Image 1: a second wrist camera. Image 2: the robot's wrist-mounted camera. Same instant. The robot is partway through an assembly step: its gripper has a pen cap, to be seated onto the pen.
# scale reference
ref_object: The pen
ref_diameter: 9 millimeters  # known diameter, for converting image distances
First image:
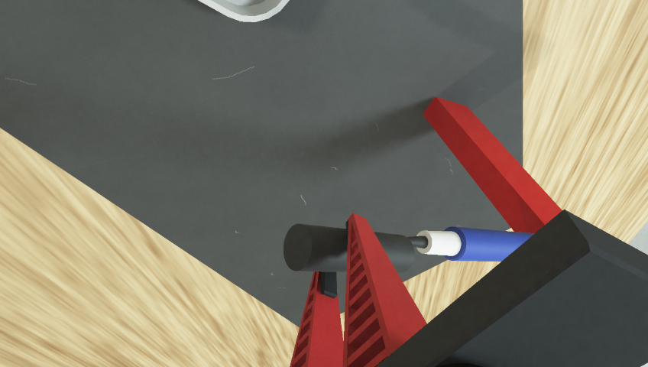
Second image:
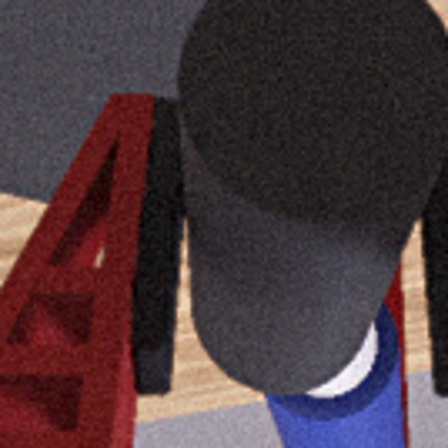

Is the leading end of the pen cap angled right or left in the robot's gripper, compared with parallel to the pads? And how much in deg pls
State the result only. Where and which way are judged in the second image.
left, 3°

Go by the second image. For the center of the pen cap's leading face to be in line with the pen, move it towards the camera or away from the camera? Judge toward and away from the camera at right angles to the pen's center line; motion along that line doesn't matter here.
away

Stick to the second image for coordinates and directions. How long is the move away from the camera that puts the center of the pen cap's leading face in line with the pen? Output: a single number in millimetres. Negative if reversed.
4

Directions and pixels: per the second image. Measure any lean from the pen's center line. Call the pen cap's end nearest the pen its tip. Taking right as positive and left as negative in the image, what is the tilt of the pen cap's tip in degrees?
-6°

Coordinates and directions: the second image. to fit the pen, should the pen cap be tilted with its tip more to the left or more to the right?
right

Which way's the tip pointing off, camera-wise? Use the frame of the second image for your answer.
Away from the camera.
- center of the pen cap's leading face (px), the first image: (399, 253)
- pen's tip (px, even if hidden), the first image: (403, 241)
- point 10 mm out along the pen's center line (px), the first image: (380, 239)
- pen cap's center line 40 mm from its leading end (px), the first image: (304, 247)
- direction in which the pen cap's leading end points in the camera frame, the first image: [0.76, 0.15, 0.63]
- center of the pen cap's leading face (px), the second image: (281, 300)
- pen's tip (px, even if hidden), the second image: (305, 252)
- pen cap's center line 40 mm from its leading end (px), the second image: (317, 99)
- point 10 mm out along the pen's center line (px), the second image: (295, 204)
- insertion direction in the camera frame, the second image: [0.09, 0.54, 0.84]
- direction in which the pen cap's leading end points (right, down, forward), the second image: [-0.03, 0.48, 0.88]
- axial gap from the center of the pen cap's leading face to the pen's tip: 3 mm
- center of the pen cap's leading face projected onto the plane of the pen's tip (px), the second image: (285, 313)
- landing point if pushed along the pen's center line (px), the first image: (406, 254)
